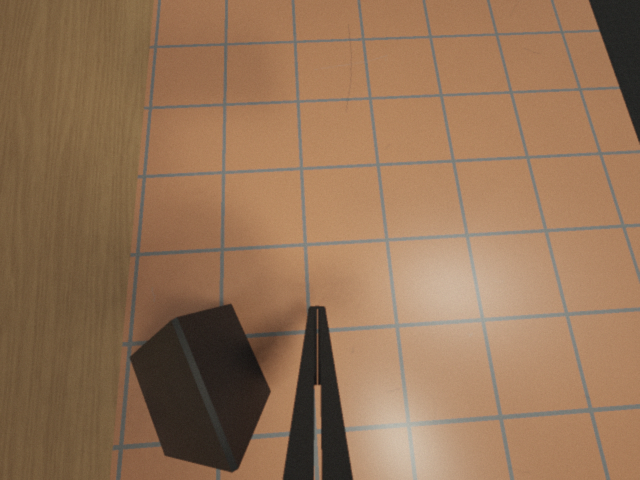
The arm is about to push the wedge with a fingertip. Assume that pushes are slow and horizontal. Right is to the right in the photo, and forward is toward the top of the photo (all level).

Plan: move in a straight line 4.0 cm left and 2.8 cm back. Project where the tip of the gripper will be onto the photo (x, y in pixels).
(227, 375)

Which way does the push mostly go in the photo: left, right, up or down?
left

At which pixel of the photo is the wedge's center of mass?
(199, 378)

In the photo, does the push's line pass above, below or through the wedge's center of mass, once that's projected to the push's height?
Below it

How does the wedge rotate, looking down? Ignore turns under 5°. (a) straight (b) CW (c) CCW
b
